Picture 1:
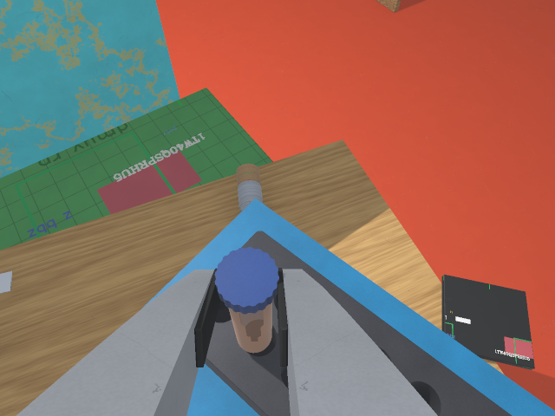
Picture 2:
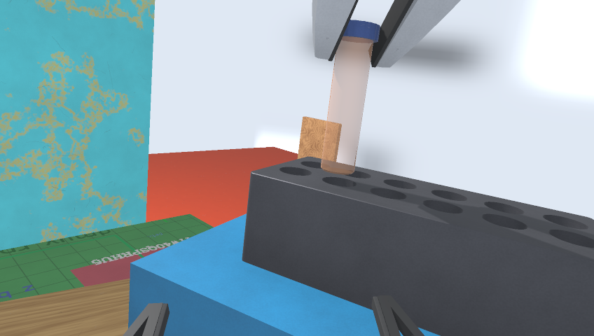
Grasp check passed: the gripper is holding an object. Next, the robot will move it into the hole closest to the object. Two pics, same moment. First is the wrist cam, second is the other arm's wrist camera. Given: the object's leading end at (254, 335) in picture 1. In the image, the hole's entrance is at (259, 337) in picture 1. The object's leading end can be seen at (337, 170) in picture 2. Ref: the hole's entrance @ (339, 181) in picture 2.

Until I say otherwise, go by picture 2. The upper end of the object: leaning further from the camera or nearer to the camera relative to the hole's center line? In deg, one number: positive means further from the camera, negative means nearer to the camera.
1
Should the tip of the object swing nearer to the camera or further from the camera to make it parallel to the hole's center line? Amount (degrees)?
further, 1°
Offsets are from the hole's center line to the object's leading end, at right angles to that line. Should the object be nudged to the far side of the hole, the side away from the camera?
Yes
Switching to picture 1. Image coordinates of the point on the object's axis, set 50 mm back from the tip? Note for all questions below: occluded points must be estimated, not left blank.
(249, 299)
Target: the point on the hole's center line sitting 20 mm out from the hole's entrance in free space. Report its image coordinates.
(258, 326)
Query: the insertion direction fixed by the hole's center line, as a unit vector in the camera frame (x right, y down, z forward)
[-0.02, 0.54, 0.84]
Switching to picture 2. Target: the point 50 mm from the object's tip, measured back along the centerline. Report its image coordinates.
(350, 73)
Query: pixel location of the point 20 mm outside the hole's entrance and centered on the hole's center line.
(345, 144)
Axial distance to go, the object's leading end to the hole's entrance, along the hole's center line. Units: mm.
5.8 mm
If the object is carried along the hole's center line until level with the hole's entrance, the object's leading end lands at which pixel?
(335, 181)
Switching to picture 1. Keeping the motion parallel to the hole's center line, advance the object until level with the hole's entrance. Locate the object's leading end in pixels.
(254, 338)
